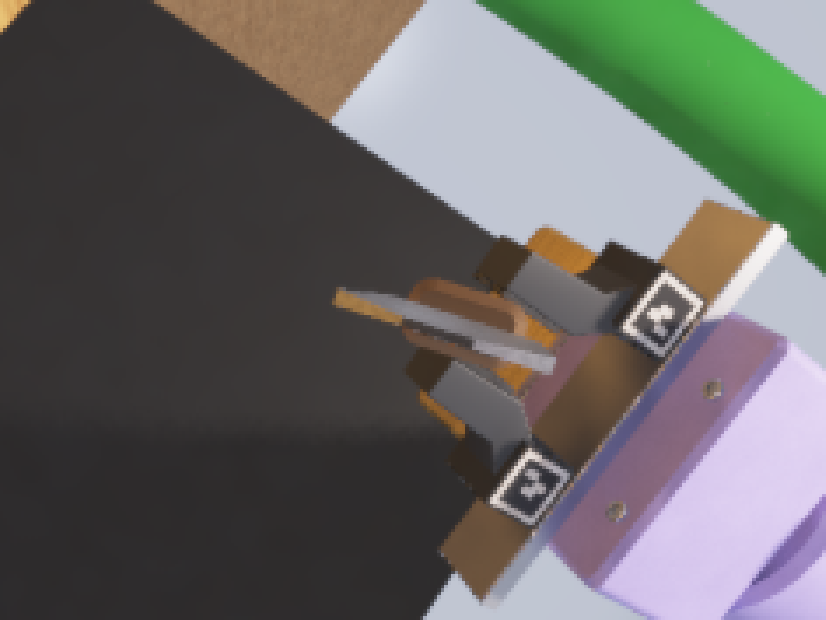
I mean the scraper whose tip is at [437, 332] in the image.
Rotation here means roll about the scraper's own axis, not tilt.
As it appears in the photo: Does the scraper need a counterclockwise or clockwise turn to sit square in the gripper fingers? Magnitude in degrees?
clockwise, 18 degrees
